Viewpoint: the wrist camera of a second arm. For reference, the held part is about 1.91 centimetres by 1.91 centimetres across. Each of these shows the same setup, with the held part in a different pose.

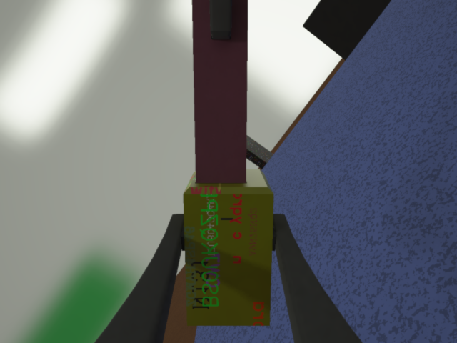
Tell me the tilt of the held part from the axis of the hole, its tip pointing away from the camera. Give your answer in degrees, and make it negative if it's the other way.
0

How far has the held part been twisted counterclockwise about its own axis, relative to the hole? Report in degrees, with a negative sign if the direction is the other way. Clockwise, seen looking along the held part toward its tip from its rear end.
0

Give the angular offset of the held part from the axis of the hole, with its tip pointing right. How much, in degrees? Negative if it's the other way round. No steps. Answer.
0

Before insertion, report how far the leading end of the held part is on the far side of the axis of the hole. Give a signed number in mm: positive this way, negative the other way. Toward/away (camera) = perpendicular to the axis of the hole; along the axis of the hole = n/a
0

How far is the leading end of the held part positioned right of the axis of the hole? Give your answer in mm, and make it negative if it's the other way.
0
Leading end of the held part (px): (221, 177)
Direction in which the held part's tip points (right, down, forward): [0.00, 0.98, 0.21]

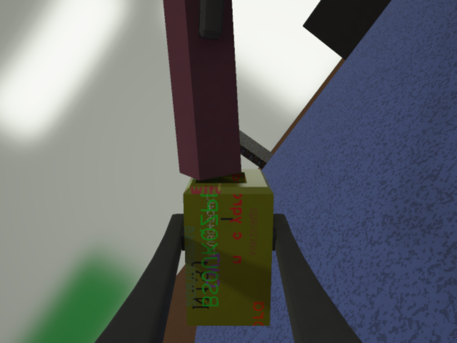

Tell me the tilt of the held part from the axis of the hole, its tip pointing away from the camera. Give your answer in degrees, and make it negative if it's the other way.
0

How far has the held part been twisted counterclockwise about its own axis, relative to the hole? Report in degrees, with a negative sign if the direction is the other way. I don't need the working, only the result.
32

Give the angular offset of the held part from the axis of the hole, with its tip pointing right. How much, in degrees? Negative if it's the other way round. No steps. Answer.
4

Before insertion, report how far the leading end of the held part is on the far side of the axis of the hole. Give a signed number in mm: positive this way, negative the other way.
4

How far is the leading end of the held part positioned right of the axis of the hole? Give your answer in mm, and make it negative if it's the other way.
-5
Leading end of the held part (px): (209, 172)
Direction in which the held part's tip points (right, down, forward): [0.06, 0.97, 0.21]

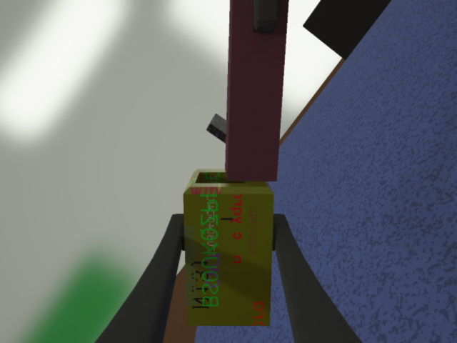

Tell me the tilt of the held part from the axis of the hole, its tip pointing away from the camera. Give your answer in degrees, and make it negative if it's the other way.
2

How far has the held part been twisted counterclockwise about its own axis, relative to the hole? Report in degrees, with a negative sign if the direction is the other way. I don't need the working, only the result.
3

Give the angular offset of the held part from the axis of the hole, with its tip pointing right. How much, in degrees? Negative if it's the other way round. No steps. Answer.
-2

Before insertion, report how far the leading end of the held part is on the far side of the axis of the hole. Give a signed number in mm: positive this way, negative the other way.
2

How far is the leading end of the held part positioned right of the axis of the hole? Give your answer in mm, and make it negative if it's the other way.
11
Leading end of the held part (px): (249, 174)
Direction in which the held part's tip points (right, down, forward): [-0.03, 0.97, 0.24]

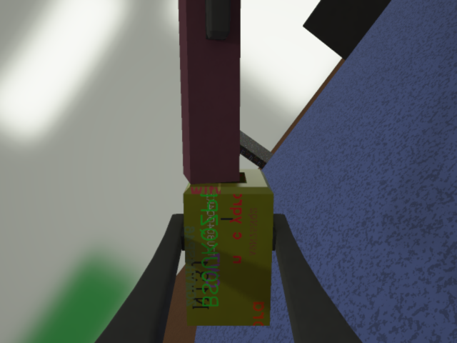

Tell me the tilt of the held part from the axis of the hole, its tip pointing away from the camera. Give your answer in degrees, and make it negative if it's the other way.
0

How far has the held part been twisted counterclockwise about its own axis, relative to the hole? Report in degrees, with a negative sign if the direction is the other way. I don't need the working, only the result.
16

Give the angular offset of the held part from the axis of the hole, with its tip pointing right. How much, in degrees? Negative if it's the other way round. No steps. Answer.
0

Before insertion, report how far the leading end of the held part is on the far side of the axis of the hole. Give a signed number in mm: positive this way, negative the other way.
0

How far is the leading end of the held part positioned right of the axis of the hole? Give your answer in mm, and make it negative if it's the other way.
-5
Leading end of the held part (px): (210, 177)
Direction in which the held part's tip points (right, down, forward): [0.00, 0.98, 0.21]

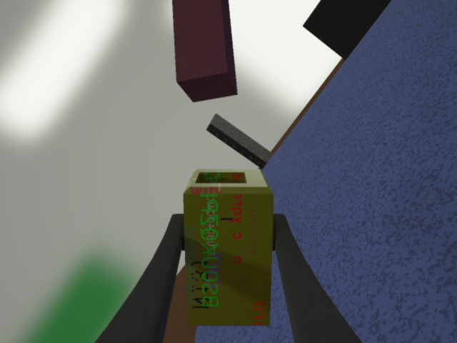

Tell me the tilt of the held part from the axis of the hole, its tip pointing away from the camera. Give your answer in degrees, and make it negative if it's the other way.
-24

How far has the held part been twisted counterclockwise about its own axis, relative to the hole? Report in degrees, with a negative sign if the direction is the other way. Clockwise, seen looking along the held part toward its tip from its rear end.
-12

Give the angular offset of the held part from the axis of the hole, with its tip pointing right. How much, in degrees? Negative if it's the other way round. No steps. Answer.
4

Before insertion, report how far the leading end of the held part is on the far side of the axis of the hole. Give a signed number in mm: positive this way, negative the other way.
0

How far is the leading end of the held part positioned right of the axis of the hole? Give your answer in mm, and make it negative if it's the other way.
-5
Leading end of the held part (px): (208, 88)
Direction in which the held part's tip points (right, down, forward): [0.08, 0.97, -0.21]
